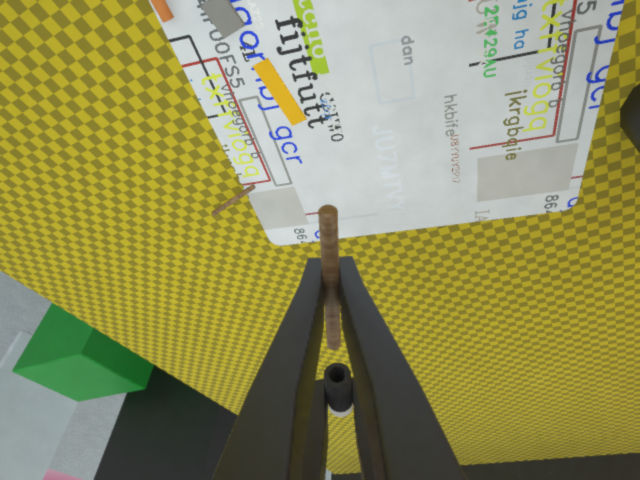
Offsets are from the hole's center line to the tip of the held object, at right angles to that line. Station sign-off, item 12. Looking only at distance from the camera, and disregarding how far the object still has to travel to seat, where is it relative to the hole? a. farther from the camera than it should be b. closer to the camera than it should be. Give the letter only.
a

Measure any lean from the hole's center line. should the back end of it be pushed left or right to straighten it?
left
